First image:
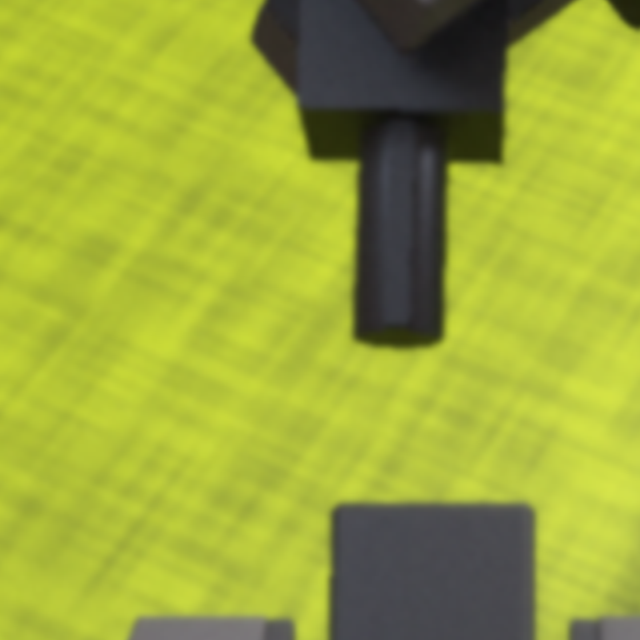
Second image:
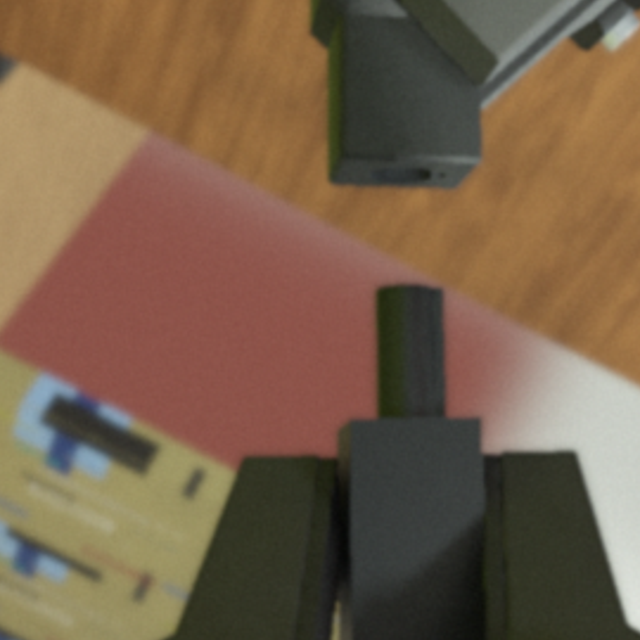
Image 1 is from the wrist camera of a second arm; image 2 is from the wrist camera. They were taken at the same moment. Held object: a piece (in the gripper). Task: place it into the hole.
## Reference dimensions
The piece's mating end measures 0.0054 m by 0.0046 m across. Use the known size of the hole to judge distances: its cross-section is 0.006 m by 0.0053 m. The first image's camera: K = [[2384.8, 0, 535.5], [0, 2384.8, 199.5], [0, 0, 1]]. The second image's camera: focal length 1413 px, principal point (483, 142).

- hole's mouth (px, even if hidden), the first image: (437, 516)
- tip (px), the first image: (398, 340)
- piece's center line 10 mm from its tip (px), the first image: (403, 144)
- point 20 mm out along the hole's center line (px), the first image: (442, 121)
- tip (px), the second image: (404, 288)
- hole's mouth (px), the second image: (402, 175)
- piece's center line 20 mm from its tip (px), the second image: (409, 554)
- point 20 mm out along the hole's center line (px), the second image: (404, 435)
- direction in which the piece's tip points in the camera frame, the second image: [-0.03, -0.96, 0.27]
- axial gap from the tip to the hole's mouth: 8.6 mm
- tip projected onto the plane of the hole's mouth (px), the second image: (403, 181)
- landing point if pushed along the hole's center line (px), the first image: (395, 515)
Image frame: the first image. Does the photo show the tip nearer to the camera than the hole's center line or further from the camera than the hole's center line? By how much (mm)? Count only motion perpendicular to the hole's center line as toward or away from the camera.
nearer, 0.3 mm
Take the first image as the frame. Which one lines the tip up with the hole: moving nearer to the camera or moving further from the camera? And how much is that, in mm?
further, 0.3 mm
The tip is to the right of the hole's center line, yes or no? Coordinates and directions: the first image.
no
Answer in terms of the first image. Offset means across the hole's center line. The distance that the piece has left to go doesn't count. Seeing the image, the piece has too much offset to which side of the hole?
The left
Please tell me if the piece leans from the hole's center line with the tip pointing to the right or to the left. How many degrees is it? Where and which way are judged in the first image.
left, 1 deg
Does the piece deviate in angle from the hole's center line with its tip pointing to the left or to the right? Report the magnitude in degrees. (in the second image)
left, 1 deg
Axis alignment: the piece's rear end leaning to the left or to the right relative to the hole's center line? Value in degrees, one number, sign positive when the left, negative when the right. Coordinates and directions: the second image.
-1
